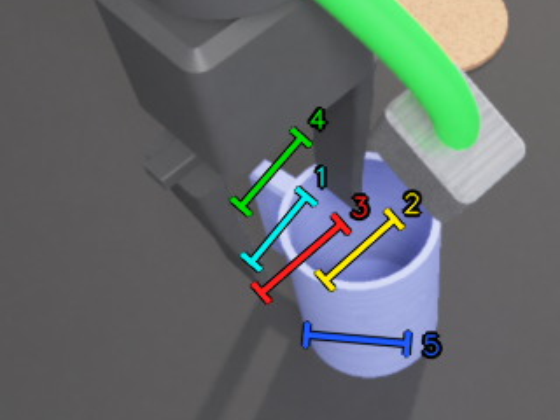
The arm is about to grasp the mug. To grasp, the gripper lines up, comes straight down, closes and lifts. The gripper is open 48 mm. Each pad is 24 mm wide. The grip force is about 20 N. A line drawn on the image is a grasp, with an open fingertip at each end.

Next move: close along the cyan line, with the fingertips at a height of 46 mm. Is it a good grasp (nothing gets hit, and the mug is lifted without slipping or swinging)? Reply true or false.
true
